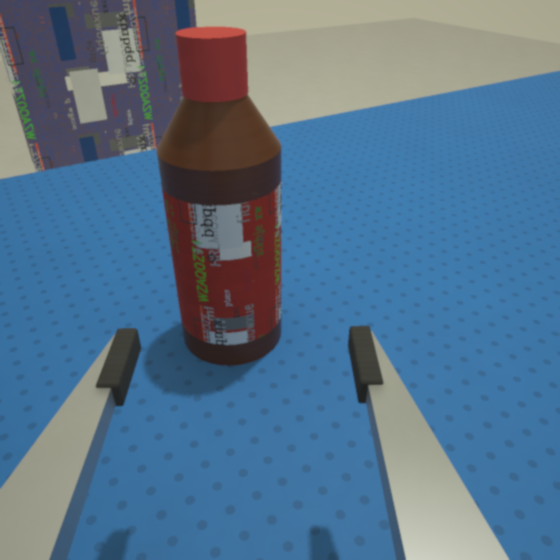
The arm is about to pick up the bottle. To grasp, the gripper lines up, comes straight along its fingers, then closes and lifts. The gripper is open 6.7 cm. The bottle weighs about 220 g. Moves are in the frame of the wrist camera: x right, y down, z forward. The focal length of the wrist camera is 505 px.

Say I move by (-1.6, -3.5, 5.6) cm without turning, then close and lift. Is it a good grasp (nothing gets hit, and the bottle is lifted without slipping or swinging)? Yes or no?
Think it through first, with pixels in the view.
Open fingertips: (139, 241) and (294, 240)
Their height above the table: 7.9 cm
Way in: clear.
Between the pads: nothing. They close 0.5 cm short of it.
Answer: No

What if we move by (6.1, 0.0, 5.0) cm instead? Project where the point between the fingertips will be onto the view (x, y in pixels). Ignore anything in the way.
(398, 323)

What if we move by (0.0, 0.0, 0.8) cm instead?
(246, 334)
